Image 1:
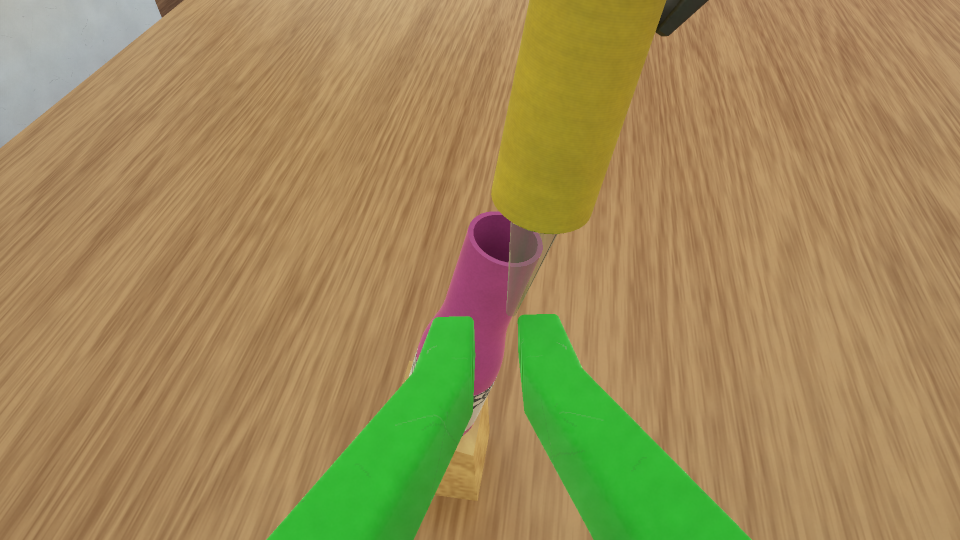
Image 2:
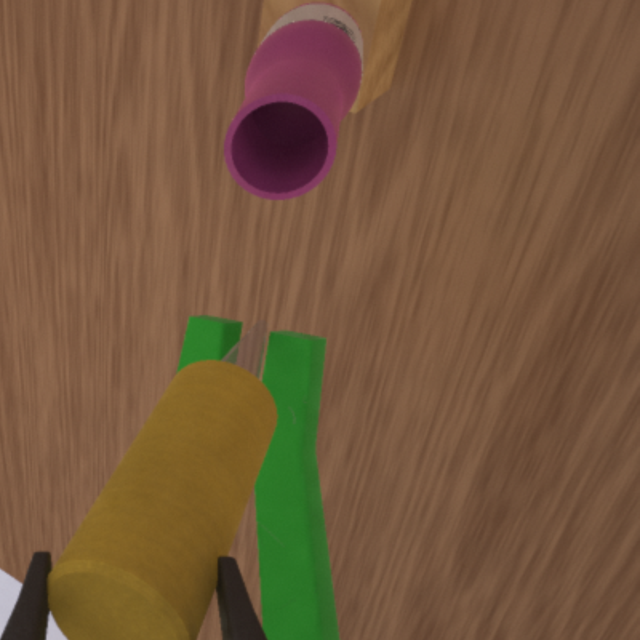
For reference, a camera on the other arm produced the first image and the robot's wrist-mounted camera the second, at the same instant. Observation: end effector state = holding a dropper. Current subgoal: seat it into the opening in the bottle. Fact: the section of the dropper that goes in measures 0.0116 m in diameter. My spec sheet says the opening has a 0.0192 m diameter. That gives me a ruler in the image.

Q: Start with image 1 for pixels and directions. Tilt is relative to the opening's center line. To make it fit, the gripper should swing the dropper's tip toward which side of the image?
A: Left
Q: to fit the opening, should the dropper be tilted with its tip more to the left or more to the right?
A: left
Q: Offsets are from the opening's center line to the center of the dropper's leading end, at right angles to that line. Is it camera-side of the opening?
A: Yes.
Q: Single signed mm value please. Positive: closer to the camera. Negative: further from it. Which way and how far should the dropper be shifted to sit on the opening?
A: -35
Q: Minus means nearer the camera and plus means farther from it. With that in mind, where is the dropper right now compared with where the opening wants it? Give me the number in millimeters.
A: -35 mm
